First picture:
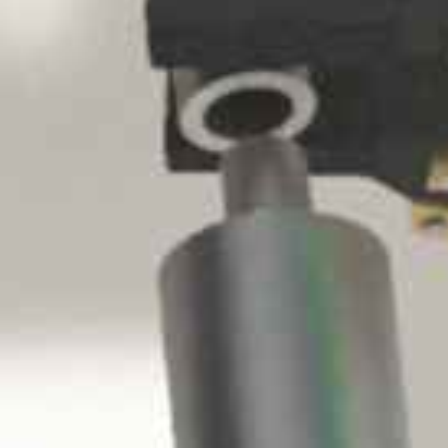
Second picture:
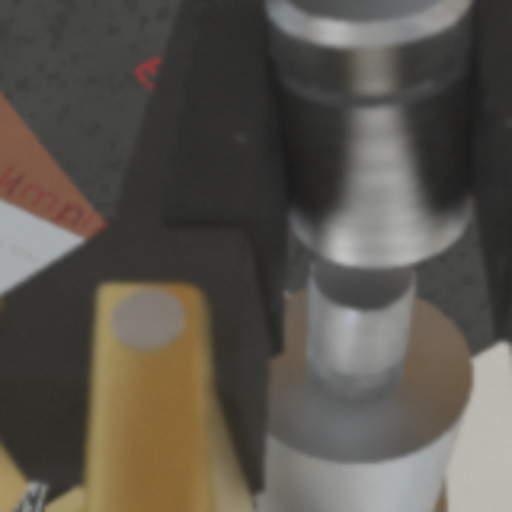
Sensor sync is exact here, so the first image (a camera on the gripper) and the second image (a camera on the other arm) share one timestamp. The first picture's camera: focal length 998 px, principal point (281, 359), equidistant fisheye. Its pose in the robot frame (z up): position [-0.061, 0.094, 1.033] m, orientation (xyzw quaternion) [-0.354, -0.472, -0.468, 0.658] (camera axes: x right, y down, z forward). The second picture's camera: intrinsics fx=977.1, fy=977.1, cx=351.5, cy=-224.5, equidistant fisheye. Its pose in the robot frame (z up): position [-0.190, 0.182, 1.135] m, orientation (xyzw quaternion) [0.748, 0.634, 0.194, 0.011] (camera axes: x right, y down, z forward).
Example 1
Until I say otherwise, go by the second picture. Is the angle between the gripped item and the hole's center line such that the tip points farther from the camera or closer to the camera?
closer
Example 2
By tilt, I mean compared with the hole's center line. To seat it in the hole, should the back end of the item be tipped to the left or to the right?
right
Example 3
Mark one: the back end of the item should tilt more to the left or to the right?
right
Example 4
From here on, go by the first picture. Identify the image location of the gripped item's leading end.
(262, 161)
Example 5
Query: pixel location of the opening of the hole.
(248, 114)
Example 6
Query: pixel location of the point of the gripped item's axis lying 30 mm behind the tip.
(285, 390)
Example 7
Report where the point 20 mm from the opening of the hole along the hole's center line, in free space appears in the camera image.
(275, 254)
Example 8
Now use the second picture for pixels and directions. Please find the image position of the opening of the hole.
(380, 206)
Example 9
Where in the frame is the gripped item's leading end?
(362, 273)
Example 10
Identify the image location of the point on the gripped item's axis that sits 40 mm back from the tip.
(346, 470)
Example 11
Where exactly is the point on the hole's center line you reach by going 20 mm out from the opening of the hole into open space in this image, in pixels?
(388, 344)
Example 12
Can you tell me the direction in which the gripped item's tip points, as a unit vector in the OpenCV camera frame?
[0.04, -0.94, -0.33]
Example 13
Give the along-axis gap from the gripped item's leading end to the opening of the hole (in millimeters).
8.5 mm
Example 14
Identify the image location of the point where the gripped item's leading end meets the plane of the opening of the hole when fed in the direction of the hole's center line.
(358, 210)
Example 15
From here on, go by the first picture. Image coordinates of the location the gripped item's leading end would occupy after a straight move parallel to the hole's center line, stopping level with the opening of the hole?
(251, 104)
